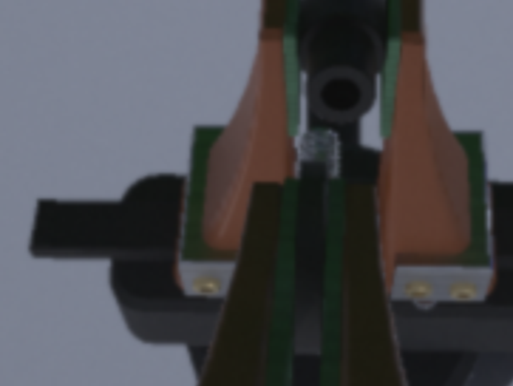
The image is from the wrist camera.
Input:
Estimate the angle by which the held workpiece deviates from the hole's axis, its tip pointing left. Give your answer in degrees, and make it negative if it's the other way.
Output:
0
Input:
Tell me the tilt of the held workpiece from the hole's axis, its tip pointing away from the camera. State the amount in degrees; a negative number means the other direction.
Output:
0
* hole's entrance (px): [340, 94]
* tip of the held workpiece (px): [318, 143]
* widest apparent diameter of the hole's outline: 40 px
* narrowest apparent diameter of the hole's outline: 34 px
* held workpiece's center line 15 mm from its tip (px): [313, 230]
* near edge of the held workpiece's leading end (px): [319, 127]
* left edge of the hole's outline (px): [320, 93]
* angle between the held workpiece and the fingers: 0 deg
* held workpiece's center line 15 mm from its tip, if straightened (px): [314, 229]
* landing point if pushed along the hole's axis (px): [321, 94]
